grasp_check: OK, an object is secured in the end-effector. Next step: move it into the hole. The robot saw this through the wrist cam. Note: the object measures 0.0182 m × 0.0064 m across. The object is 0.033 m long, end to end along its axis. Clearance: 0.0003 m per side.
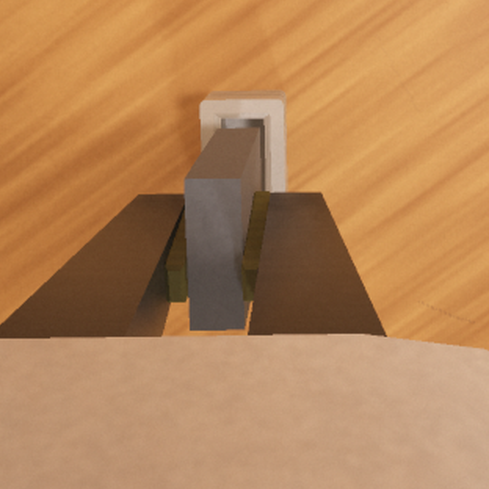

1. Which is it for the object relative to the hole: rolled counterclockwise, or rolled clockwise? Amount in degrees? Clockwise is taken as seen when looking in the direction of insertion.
0°

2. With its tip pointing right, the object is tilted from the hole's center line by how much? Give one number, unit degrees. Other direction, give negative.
0

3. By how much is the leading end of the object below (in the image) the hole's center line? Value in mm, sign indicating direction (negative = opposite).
0.1

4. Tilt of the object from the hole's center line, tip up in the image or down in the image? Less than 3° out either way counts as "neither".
neither
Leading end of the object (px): [240, 186]
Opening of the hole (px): [243, 176]
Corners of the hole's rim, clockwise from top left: [219, 119], [263, 118], [266, 232], [223, 233]
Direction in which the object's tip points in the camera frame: [-0.01, -0.16, 0.99]
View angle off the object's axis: 15°

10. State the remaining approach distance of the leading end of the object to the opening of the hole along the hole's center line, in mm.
Unclear from nearly end-on: about 0 to 13 mm. A look from the side would settle it.
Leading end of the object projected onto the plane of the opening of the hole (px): [243, 177]
